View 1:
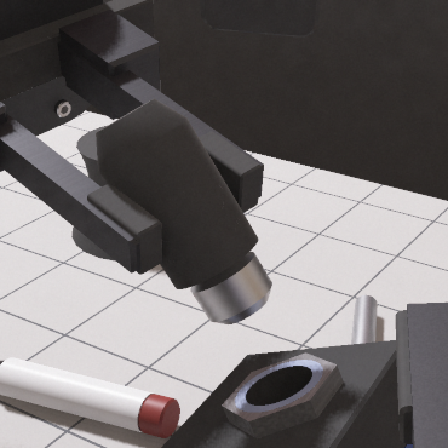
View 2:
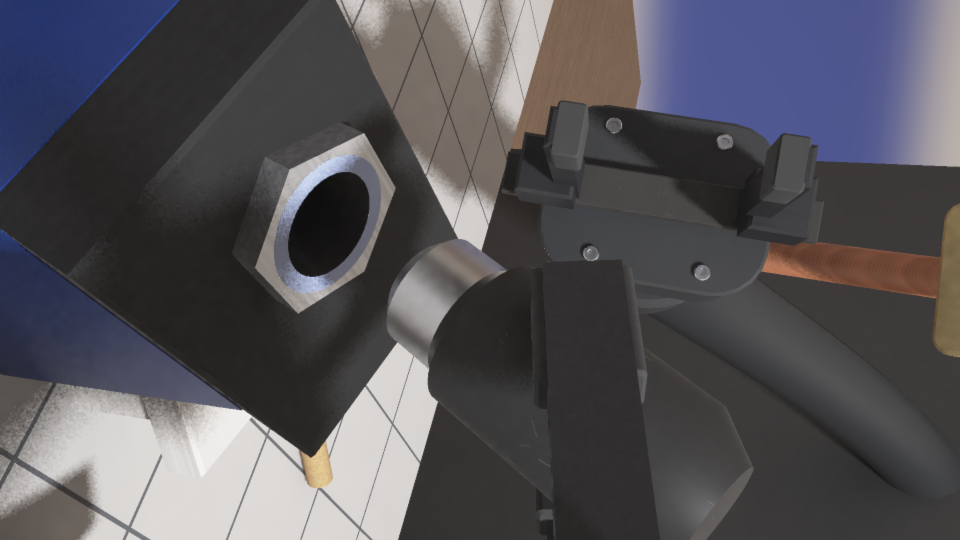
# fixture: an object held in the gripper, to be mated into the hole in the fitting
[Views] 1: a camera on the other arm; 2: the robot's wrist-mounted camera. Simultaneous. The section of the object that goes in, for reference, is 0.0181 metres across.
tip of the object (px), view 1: [246, 310]
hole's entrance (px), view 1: [278, 385]
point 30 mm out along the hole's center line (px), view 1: [233, 282]
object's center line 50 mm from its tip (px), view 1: [132, 127]
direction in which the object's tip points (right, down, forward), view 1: [0.47, 0.80, 0.38]
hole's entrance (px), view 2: [330, 225]
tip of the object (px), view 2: [420, 281]
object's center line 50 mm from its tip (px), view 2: [695, 501]
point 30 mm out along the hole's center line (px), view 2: [477, 304]
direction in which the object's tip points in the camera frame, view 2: [-0.71, -0.54, 0.45]
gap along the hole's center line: 21.2 mm
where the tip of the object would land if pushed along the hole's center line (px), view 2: [318, 226]
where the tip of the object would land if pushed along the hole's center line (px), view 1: [277, 380]
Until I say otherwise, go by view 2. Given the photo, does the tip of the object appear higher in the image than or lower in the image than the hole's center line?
lower
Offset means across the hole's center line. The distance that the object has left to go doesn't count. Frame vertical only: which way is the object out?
Toward the bottom
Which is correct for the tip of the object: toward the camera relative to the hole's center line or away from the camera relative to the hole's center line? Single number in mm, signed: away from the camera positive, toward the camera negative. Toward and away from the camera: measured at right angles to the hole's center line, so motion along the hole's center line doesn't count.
-2.6
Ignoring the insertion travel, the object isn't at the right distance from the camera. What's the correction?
Move it farther from the camera.
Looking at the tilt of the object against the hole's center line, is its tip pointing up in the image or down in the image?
up
